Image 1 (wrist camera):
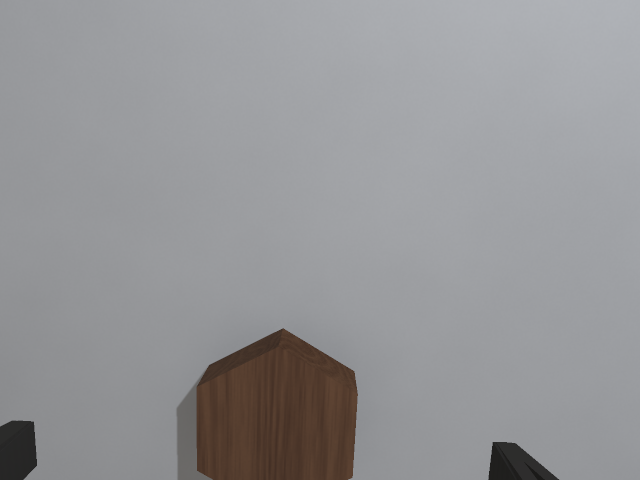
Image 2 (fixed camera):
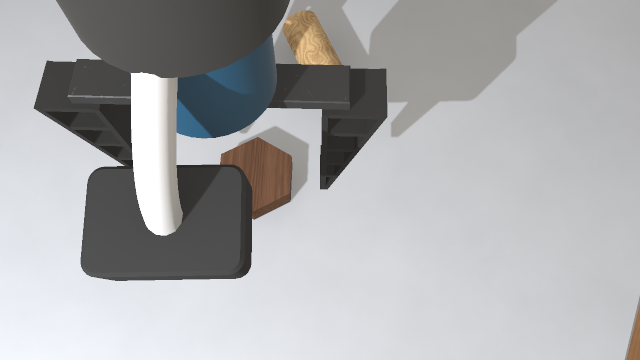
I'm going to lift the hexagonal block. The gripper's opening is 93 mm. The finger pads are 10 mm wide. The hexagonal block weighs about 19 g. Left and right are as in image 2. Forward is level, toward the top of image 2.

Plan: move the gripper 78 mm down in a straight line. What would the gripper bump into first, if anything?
The table
